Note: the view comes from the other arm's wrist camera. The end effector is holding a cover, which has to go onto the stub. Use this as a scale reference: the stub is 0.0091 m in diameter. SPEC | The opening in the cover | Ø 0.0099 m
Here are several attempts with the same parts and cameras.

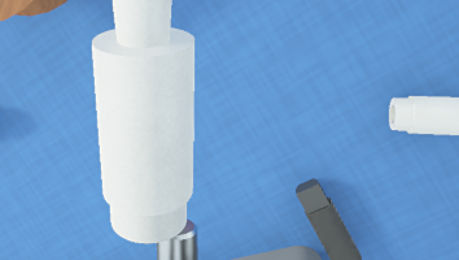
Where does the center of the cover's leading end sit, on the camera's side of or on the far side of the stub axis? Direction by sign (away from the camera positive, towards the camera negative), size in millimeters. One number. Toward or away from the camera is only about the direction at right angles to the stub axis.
0.9
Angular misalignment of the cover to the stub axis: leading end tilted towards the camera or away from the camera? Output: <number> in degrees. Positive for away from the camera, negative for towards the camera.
9
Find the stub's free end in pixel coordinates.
(176, 226)
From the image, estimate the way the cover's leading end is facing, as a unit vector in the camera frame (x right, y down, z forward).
[0.02, 0.91, 0.42]

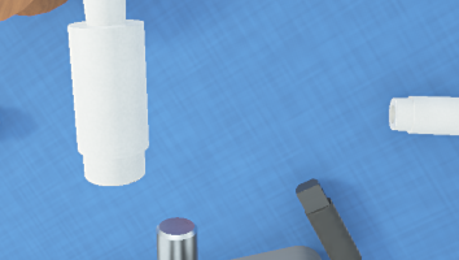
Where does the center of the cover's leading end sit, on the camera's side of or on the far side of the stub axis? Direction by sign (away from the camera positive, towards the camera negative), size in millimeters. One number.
29.8
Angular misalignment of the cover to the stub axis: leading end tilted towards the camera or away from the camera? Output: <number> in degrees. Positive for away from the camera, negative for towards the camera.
0
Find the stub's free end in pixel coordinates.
(176, 226)
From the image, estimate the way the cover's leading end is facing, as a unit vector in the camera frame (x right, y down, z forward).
[0.03, 0.96, 0.28]
